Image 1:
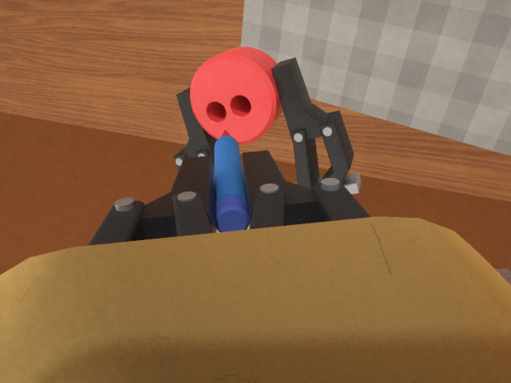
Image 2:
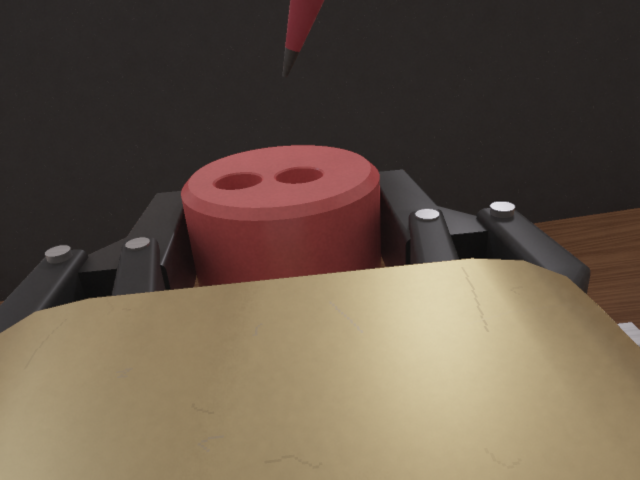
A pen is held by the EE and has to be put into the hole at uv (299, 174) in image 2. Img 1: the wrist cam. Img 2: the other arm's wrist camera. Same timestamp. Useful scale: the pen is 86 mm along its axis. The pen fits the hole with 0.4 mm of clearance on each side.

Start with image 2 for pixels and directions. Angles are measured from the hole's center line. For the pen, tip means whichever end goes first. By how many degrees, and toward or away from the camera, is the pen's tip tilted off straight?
5 degrees, away from the camera.
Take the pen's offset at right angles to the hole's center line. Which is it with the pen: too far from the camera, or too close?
Too close to the camera, 5.2 mm.
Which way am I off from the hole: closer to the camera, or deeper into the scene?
Closer to the camera.
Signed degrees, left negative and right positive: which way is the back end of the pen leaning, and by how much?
+22°
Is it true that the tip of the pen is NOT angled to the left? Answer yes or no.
no
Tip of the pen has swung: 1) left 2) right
1
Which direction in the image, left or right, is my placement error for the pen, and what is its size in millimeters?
Left, 1.1 mm
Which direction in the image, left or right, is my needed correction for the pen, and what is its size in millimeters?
Right, 1.1 mm
